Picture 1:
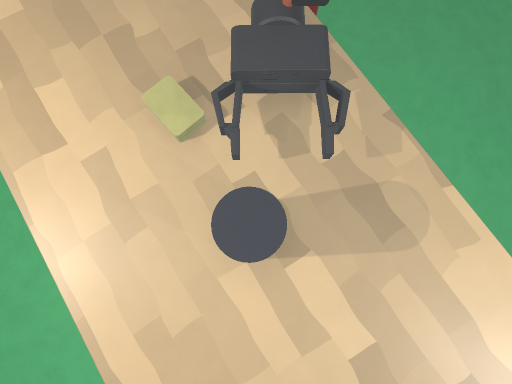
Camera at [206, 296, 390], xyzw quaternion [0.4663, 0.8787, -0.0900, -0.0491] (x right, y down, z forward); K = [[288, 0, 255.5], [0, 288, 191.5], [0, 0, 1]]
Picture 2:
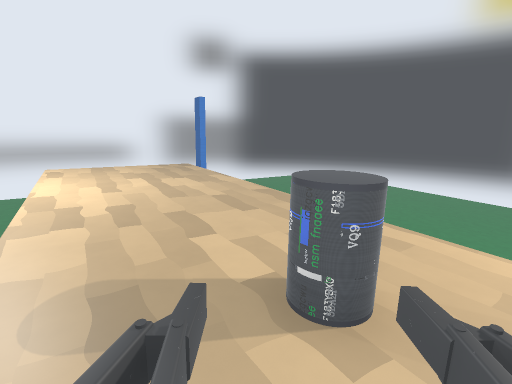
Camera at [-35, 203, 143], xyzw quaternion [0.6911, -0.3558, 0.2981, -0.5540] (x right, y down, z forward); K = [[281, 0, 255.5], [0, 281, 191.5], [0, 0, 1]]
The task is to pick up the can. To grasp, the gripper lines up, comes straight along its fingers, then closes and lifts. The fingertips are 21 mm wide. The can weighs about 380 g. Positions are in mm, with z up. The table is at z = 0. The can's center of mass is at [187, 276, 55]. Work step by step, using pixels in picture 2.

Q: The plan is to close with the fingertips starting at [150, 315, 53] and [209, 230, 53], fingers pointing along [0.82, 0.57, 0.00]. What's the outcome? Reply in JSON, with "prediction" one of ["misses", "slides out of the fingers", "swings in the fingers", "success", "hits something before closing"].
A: Open fingertips: [270, 245] and [397, 247]
Their height above the table: 53 mm
Way in: clear.
The fingers overlap it by 28 mm from their tips.
Width at the pads: 71 mm
Once gripped, the pads press on it about 15° from head-on.
Weight: about 380 g
Center of mass: [332, 240]
The pads can hold that.
Answer: {"prediction": "success"}
